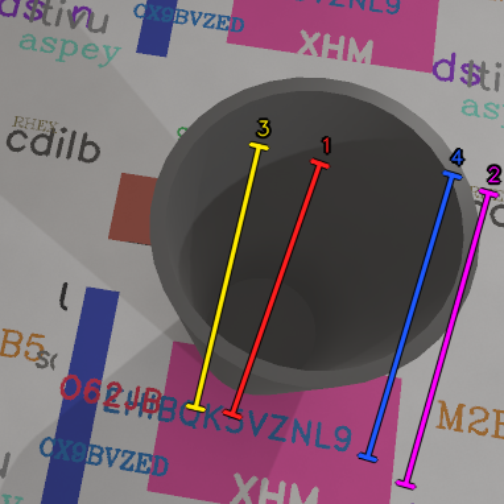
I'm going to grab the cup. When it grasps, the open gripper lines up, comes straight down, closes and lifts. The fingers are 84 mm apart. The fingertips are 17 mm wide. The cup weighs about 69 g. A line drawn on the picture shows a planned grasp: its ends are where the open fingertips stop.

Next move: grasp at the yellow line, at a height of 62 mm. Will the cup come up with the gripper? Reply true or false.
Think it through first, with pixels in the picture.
Open fingertips: (195, 407) and (258, 146)
Way in: clear.
The fingers overlap it by 46 mm from their tips.
Width at the pads: 66 mm
Once gripped, the pads press on it about 10° from head-on.
Weight: about 69 g
Center of mass: (278, 295), 17 mm horizontally from the middle of where it's gripped
The pads can hold that.
Answer: true
